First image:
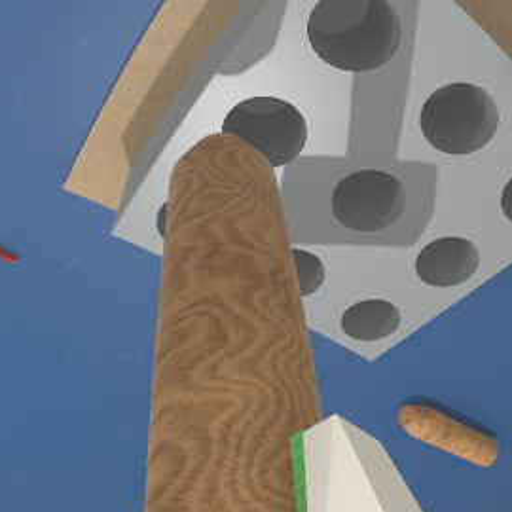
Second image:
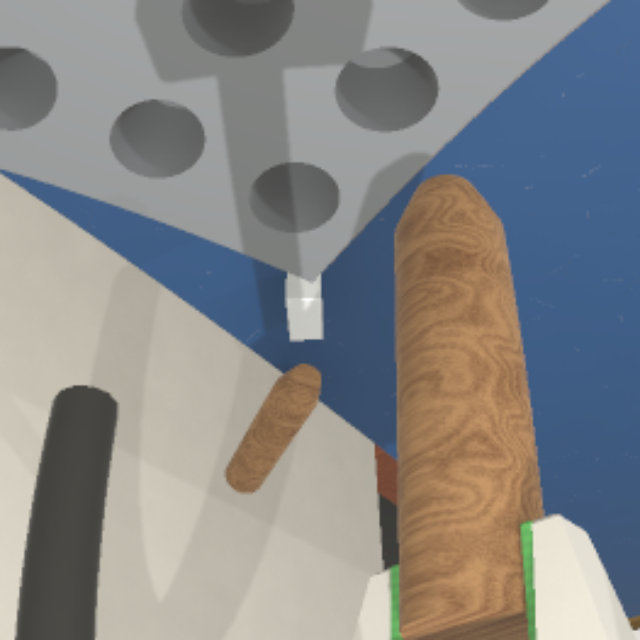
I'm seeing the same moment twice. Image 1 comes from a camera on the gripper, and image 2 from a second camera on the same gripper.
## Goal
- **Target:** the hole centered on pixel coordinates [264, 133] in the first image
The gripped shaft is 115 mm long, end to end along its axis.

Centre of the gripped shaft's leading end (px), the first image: (221, 158)
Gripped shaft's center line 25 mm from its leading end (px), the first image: (224, 203)
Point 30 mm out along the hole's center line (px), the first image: (267, 174)
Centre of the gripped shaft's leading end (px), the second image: (445, 199)
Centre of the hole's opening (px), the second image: (387, 90)
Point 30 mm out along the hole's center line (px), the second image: (394, 138)
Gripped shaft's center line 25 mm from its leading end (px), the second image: (451, 261)
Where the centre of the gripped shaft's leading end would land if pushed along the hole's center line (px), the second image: (428, 125)
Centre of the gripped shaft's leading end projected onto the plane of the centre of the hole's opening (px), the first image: (224, 103)

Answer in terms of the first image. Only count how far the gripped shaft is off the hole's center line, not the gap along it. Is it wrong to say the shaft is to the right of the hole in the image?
Yes

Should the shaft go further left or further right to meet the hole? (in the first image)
right

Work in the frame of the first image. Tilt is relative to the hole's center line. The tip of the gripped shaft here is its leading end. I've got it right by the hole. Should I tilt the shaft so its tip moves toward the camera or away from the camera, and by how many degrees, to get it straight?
Tip toward the camera, 3°

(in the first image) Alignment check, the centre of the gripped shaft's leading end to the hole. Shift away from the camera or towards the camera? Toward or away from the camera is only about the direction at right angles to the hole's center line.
Away

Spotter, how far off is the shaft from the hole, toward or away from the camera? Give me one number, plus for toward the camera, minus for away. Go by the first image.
+12.1 mm

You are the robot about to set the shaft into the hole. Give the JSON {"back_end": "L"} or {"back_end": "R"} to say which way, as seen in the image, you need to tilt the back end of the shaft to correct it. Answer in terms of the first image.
{"back_end": "L"}

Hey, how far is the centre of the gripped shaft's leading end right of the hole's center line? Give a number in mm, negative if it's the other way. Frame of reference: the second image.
10.1

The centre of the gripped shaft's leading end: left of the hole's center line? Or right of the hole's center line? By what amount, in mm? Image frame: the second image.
Right, 10.1 mm
